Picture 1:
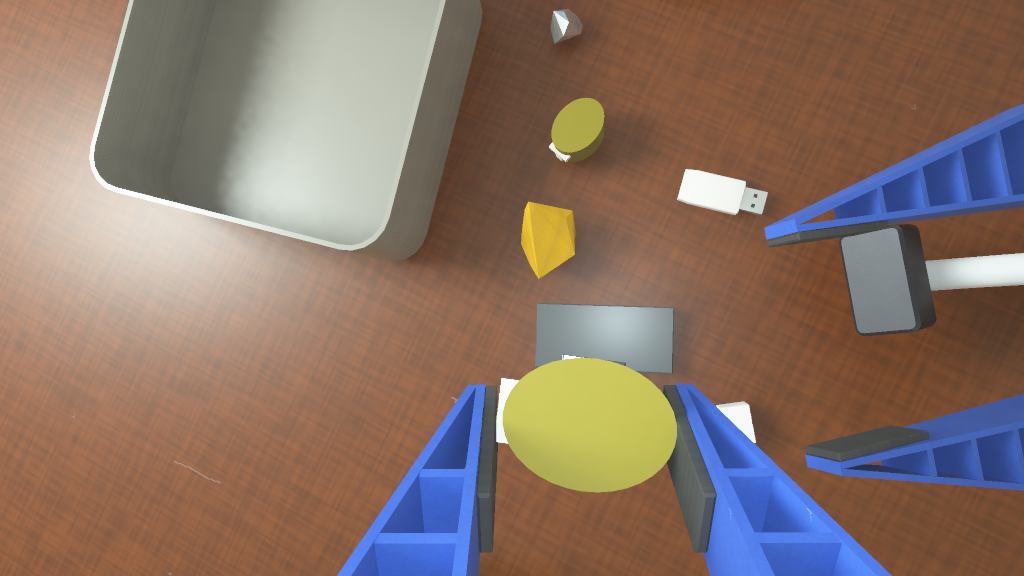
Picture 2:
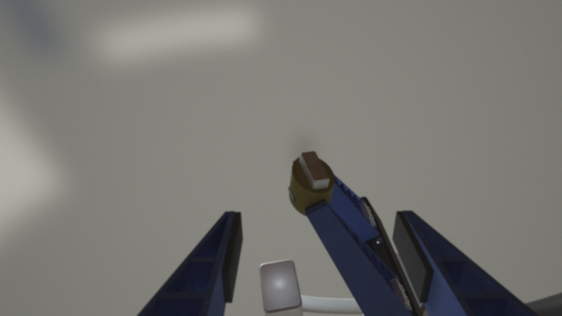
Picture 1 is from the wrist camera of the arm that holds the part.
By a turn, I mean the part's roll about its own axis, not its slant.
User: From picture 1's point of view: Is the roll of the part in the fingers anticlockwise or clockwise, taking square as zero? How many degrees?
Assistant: 8 deg clockwise

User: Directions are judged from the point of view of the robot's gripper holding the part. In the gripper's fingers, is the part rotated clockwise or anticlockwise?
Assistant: Clockwise
